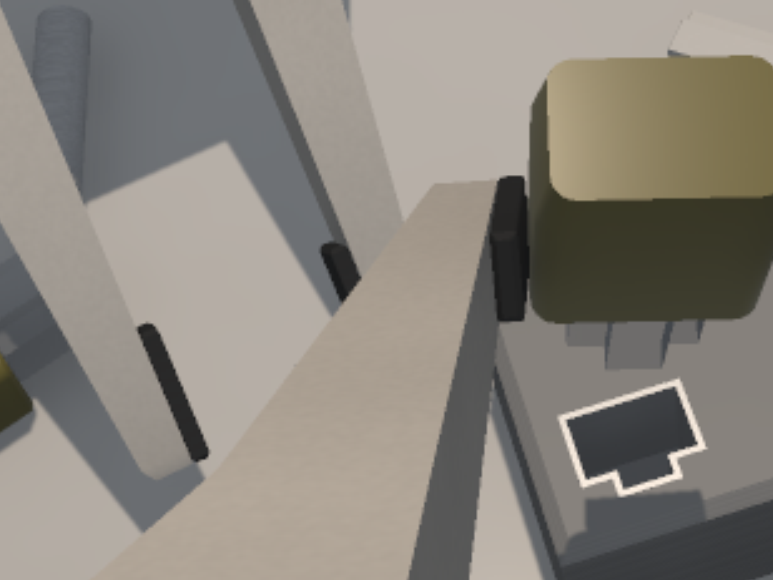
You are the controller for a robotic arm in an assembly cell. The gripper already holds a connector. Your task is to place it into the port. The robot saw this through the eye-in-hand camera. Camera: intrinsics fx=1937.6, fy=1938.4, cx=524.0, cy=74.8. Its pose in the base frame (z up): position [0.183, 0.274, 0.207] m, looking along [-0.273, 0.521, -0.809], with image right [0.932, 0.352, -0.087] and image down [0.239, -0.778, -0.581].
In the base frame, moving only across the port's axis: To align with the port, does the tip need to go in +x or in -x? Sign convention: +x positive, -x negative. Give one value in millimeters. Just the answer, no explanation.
-2.3
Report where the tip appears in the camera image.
[630, 310]
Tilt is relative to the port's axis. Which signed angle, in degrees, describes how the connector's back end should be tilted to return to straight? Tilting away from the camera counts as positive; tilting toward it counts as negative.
+10.9°
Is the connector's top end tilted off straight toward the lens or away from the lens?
Toward the lens, 10.9 degrees.
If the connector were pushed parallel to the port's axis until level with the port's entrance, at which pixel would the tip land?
[643, 461]
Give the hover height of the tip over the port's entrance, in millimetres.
32.1
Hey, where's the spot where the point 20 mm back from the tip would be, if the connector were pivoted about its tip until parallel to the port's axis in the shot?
[619, 190]
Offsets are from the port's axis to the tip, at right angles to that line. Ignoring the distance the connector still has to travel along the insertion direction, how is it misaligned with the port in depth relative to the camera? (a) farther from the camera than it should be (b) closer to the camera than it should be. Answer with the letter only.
b
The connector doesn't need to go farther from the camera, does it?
Yes, it does.
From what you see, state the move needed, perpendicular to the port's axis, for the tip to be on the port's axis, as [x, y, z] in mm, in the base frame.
[-2.3, 2.7, 0.0]
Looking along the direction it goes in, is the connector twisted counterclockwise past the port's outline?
No.
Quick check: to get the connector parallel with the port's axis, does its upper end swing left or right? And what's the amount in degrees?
5.0° left
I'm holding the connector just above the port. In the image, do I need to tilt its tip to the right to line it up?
Yes
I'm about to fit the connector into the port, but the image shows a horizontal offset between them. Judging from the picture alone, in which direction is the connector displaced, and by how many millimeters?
Right, 1.0 mm.
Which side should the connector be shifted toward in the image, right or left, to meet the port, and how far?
Left, 1.0 mm
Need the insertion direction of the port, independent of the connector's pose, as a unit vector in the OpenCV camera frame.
[0.09, 0.58, 0.81]
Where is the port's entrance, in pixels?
[631, 432]
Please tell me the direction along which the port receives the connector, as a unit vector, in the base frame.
[0.00, 0.00, -1.00]
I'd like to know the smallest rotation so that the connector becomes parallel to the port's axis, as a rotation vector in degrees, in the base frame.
[-8, -9, 0]
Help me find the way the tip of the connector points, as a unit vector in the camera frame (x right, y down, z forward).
[-0.01, 0.42, 0.91]
